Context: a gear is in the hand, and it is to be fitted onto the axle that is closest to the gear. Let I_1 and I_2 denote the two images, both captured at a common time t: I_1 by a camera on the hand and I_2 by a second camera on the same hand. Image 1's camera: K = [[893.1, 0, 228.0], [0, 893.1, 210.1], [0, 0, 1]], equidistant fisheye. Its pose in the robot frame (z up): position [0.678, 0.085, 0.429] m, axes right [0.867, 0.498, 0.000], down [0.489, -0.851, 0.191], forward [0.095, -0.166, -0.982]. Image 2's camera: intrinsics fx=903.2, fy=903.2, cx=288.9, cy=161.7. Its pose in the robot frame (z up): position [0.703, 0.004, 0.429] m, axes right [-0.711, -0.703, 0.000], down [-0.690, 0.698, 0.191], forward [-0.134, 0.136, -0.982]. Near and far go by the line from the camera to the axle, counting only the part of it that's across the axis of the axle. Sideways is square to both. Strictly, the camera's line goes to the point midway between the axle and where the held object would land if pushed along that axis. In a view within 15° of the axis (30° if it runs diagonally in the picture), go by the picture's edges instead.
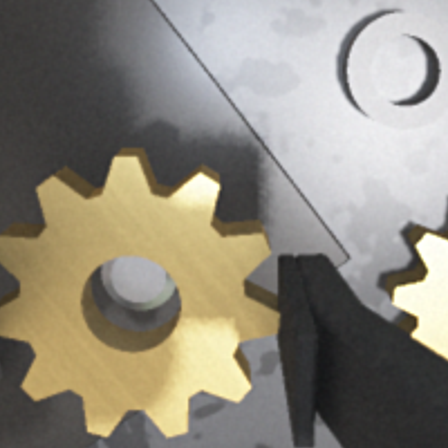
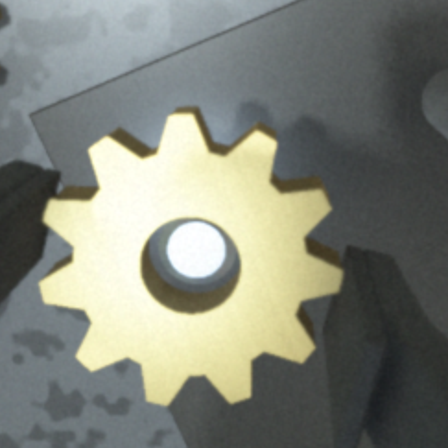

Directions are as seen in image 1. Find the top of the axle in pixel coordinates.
[138, 276]

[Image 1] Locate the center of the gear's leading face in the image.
[137, 286]

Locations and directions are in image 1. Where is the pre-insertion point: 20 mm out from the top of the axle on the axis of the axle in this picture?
[124, 313]

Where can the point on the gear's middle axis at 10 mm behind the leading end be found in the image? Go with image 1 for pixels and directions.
[130, 304]

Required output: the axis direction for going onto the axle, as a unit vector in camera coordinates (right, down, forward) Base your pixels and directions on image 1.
[0.00, -0.19, 0.98]

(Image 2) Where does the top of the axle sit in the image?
[196, 250]

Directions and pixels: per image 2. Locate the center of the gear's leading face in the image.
[196, 246]

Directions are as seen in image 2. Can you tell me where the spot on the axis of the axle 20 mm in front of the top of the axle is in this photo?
[182, 290]

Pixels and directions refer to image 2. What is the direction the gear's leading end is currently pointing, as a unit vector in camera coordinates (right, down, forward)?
[0.00, -0.19, 0.98]

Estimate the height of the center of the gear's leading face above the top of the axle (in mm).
2.0 mm

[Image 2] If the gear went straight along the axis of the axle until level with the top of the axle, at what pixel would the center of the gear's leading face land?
[198, 243]

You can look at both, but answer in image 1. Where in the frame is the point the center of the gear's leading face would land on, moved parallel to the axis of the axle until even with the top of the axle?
[138, 283]

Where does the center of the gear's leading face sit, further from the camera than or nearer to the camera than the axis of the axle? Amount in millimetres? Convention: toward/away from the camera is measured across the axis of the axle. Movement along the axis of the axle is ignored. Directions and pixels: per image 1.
further, 1.1 mm

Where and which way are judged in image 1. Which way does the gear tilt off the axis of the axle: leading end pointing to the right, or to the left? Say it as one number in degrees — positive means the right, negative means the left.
0

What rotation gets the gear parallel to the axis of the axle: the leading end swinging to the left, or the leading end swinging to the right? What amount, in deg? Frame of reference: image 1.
0°

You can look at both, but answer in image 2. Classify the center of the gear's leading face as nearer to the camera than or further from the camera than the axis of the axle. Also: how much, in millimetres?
nearer, 1.2 mm

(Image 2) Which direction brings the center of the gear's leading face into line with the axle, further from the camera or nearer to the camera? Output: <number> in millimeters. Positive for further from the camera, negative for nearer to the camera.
1.2
